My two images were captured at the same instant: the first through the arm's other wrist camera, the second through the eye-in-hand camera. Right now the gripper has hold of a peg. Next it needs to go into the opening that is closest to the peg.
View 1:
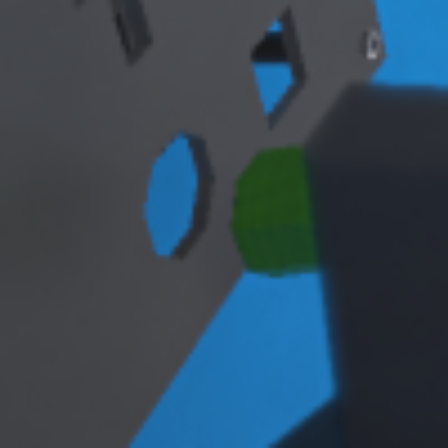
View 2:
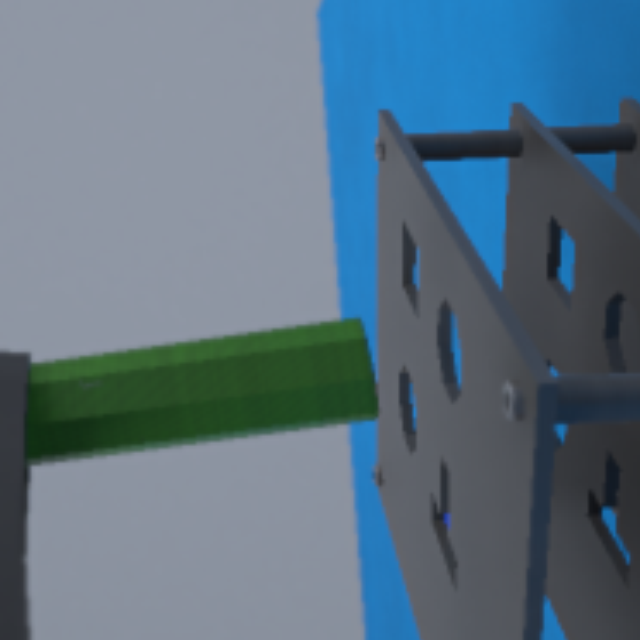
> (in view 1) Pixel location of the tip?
x=264, y=214

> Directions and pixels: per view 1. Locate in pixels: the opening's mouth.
x=181, y=194

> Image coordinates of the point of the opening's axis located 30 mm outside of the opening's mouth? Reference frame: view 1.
x=443, y=187

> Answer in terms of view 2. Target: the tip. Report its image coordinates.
x=369, y=368

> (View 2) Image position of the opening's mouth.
x=448, y=351

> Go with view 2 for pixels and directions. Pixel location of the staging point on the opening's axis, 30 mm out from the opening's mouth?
x=226, y=359

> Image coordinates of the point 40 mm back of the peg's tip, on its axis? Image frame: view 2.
x=74, y=408

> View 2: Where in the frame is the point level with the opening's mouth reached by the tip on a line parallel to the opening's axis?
x=455, y=364

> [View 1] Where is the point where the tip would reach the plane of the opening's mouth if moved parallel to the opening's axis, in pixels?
x=164, y=216

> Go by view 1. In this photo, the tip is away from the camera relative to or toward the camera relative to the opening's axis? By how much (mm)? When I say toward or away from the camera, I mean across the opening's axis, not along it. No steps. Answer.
Toward, 2.9 mm

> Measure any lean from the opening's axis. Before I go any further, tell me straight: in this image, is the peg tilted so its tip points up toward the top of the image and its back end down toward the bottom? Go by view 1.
No

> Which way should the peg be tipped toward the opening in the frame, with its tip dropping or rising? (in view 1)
rising

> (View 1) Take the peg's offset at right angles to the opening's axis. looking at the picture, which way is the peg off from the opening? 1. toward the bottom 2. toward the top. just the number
1

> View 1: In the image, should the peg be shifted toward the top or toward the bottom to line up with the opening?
Toward the top

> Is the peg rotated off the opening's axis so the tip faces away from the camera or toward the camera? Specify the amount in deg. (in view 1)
Away, 4°

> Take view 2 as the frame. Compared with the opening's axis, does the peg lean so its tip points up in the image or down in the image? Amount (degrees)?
Up, 6°

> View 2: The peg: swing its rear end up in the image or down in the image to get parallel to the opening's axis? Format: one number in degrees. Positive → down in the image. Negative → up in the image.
-6
